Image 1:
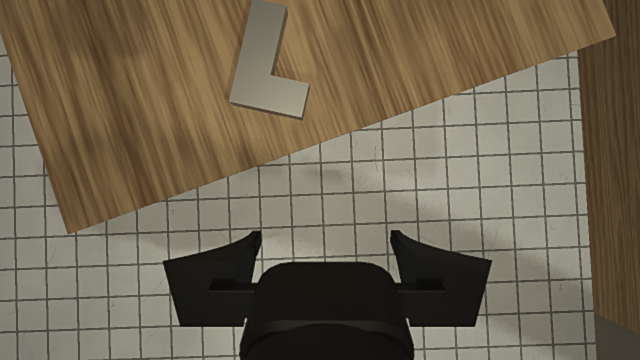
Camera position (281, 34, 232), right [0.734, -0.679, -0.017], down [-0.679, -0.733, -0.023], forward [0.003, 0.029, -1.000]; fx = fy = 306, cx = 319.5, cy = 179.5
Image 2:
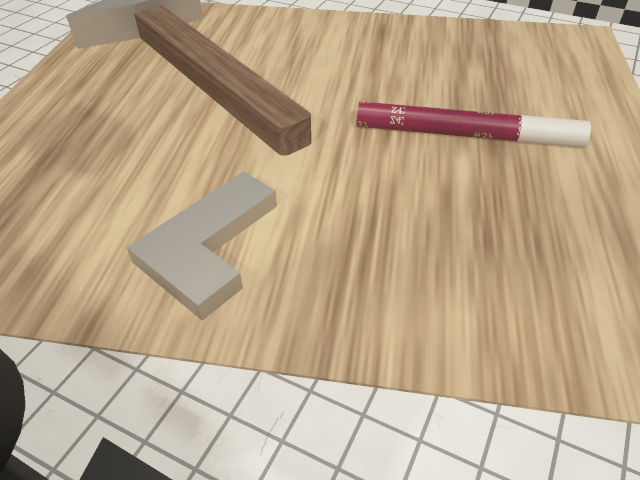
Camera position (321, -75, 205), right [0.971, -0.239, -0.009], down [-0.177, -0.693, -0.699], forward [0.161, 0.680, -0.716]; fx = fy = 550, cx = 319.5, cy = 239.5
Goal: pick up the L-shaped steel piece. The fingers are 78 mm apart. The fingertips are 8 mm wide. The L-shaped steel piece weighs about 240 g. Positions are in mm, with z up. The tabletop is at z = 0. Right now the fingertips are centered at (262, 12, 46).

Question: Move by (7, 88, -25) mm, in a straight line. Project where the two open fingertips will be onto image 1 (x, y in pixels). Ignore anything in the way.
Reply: (191, 130) and (302, 129)

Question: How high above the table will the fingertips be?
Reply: 20 mm

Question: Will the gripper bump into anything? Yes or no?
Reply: No
